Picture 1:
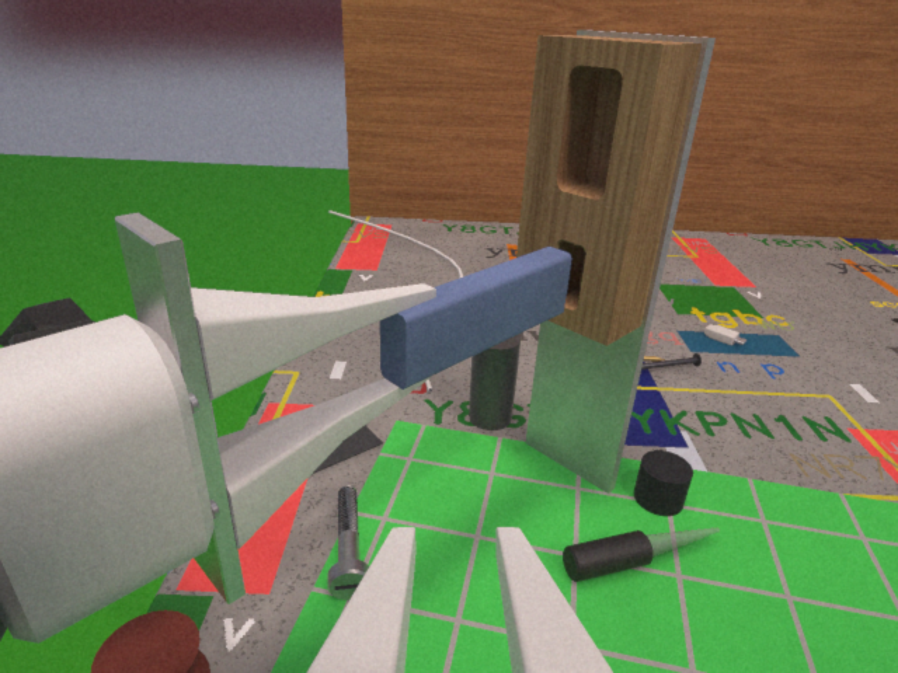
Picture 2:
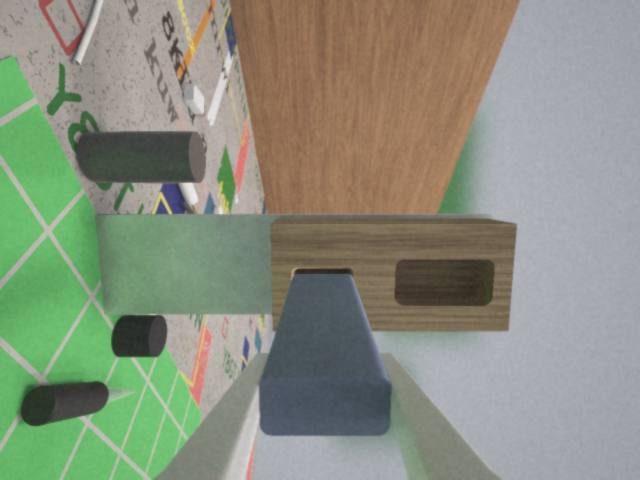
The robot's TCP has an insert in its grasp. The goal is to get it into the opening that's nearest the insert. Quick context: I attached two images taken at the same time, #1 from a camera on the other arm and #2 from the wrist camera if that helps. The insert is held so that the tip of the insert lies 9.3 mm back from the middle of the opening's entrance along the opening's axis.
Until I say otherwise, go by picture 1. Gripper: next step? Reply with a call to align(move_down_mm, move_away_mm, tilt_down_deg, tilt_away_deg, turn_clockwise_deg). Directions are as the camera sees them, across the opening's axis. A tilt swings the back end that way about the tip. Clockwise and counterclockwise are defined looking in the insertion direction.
align(-0.1, 0.1, 0, 0, 0)
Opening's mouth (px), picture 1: (567, 275)
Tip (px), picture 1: (554, 280)
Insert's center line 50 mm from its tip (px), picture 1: (475, 313)
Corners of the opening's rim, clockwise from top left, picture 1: (558, 240), (585, 248), (575, 309), (550, 299)
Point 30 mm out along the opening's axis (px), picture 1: (524, 293)
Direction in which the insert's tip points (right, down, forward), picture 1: [0.71, -0.31, 0.63]
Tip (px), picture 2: (322, 288)
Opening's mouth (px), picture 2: (322, 282)
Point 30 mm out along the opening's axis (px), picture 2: (323, 302)
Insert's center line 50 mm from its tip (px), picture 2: (323, 330)
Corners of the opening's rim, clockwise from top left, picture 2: (293, 269), (351, 269), (351, 296), (293, 296)
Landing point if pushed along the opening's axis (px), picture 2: (322, 283)
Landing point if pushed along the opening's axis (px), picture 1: (567, 275)
